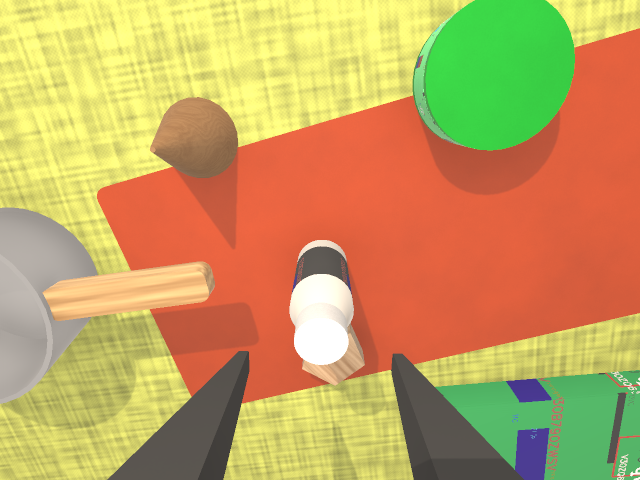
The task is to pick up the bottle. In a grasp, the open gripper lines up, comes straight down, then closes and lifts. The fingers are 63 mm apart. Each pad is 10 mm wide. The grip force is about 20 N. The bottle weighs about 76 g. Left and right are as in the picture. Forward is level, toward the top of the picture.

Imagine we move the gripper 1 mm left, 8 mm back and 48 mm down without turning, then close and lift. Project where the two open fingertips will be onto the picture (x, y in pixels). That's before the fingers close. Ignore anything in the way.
(263, 319) and (374, 321)

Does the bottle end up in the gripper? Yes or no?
Yes

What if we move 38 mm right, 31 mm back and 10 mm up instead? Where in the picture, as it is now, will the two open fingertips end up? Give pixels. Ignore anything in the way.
(334, 433) and (477, 435)

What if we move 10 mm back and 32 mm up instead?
(234, 436) and (405, 439)

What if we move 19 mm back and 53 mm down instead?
(267, 331) and (374, 333)

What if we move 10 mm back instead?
(250, 378) and (390, 380)

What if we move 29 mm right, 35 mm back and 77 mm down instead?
(317, 332) and (412, 333)

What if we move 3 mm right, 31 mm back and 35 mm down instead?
(268, 367) and (382, 369)

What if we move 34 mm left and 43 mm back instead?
(183, 435) and (315, 437)

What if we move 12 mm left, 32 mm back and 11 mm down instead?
(232, 400) and (360, 403)
